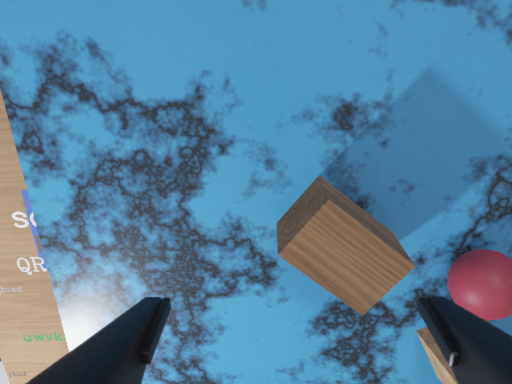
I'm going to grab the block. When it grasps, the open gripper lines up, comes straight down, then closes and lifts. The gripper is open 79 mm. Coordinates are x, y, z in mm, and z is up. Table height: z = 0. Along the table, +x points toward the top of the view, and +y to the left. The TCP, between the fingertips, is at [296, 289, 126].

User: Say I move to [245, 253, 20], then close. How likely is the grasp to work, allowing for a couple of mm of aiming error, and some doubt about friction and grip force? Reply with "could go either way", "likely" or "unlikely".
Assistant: unlikely

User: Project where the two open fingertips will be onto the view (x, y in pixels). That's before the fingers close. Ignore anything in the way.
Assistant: [273, 268] and [403, 268]
